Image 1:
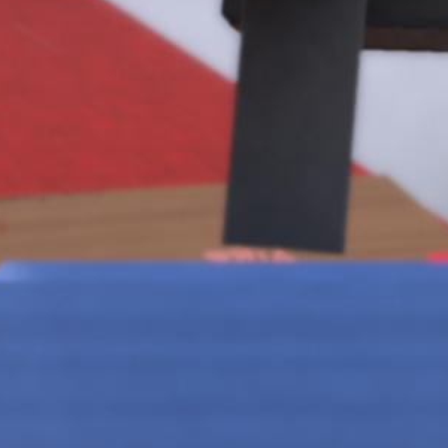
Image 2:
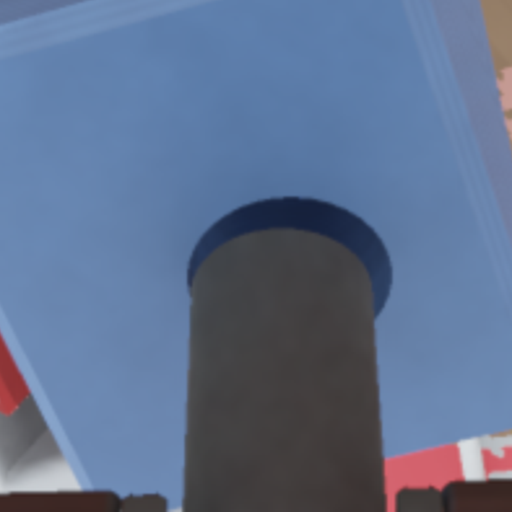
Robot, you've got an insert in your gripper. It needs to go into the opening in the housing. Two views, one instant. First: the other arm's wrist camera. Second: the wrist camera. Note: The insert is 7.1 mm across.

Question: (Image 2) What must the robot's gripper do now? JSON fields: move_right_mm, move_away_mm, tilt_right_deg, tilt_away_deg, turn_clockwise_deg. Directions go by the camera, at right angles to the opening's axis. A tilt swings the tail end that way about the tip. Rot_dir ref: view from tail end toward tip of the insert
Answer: {"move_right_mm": 0.3, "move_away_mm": -0.1, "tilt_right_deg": 0, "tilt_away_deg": -5, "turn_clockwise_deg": 0}
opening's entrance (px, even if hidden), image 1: (283, 265)
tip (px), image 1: (282, 250)
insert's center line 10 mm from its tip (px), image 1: (297, 76)
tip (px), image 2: (281, 294)
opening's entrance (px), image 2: (289, 278)
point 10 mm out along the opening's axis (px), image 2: (295, 469)
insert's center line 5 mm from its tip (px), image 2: (283, 394)
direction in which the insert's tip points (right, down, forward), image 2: [0.00, -0.55, 0.83]
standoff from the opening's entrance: 1 mm
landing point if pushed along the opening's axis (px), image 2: (281, 280)
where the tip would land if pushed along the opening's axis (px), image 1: (282, 265)
